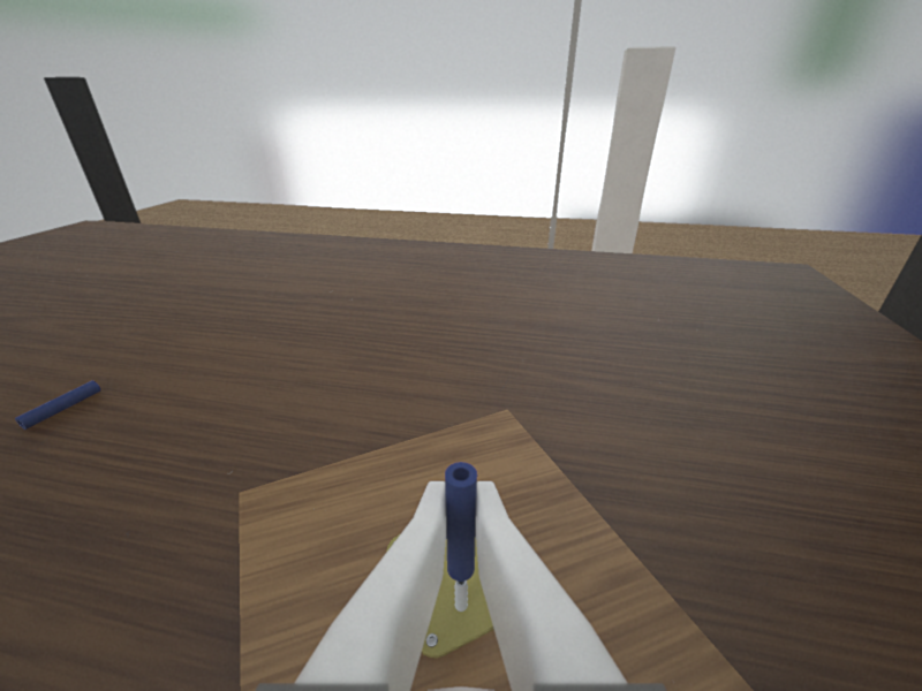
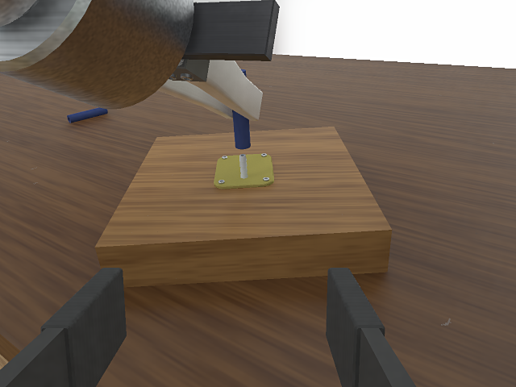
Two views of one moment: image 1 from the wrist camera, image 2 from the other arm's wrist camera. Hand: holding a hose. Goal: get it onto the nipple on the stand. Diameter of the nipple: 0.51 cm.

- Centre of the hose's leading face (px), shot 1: x=460, y=568
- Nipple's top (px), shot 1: x=461, y=581
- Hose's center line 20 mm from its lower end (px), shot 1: x=460, y=534
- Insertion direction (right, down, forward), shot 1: [0.00, 0.86, 0.51]
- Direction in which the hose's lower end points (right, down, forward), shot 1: [0.00, 0.87, 0.50]
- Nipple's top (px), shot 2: x=242, y=155
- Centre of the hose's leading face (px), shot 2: x=243, y=146
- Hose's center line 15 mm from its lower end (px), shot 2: x=241, y=125
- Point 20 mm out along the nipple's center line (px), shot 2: x=240, y=126
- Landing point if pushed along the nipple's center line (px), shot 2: x=243, y=154
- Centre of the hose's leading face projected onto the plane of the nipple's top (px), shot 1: x=460, y=576
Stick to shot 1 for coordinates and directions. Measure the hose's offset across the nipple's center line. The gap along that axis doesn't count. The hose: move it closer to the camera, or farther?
Closer
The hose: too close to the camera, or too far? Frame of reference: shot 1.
Too far
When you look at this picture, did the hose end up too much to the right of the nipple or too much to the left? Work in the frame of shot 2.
right
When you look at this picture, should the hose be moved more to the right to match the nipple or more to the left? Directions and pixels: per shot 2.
left
